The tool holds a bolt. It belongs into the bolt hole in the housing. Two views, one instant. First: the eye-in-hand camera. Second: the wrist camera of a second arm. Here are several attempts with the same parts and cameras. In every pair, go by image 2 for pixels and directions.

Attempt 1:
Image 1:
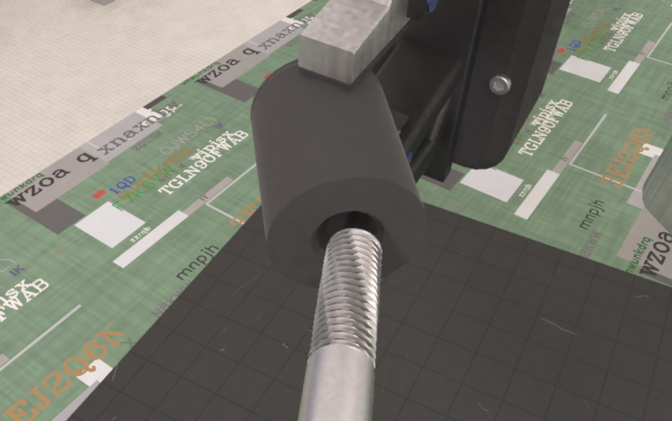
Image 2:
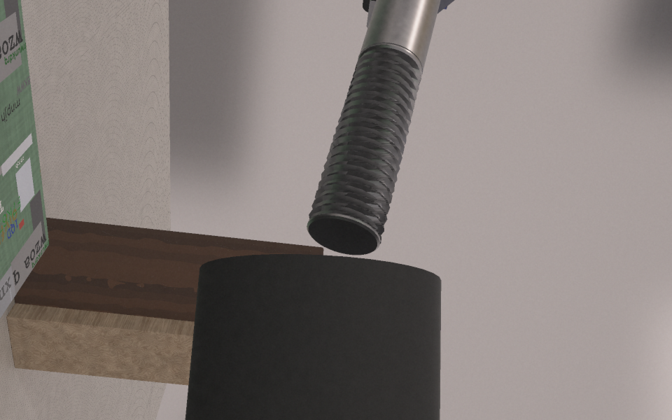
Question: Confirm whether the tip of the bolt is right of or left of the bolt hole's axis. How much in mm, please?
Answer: right, 2.0 mm
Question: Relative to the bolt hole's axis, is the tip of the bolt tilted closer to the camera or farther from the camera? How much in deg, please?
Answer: closer, 15°
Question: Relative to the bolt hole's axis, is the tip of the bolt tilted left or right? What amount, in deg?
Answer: left, 12°
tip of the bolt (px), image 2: [342, 237]
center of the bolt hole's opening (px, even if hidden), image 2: [320, 277]
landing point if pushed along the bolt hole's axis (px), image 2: [340, 278]

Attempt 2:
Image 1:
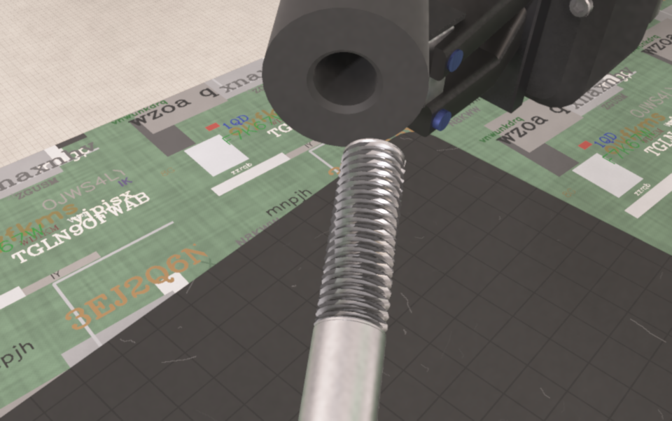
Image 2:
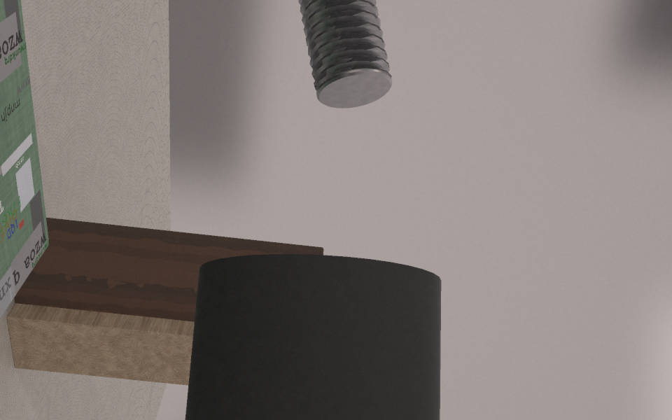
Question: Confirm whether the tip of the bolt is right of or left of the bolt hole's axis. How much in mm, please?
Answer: right, 2.6 mm
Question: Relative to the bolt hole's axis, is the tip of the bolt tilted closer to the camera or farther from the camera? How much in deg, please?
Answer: closer, 2°
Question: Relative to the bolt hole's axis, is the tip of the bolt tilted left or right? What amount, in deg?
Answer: right, 12°
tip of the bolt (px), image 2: [354, 91]
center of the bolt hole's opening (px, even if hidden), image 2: [320, 277]
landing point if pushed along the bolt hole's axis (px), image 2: [347, 270]
